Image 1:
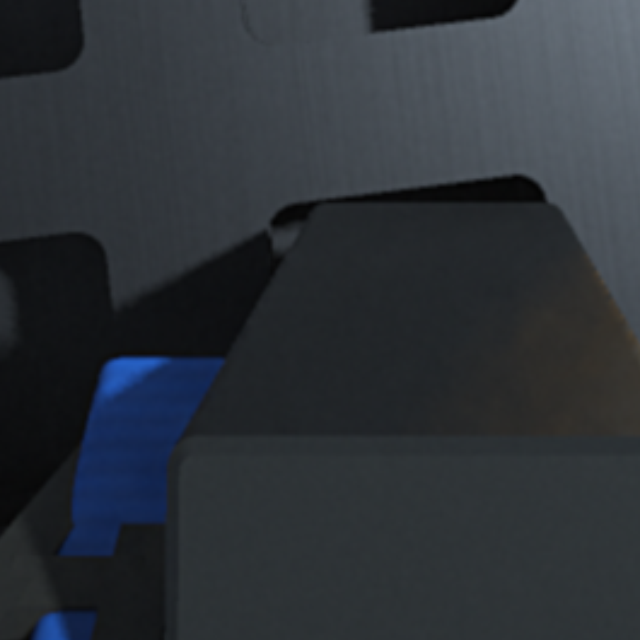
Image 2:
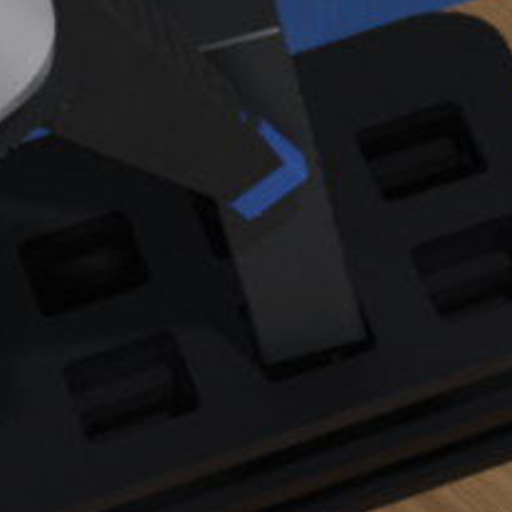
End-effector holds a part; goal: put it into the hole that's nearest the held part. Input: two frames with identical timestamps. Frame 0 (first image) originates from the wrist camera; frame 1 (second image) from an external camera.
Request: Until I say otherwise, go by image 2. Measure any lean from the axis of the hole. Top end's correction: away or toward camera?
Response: toward

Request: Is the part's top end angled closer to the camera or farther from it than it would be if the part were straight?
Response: It's angled farther from the camera.

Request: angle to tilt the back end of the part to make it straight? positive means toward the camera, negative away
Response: +5°

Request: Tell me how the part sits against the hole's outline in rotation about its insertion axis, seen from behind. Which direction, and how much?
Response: Clockwise, 7 degrees

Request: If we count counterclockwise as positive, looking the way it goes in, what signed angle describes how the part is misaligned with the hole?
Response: -7°

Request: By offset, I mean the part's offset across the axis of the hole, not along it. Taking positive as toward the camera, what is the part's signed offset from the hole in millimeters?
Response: +1 mm

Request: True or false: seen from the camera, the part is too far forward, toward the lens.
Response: True

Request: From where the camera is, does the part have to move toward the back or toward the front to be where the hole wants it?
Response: back
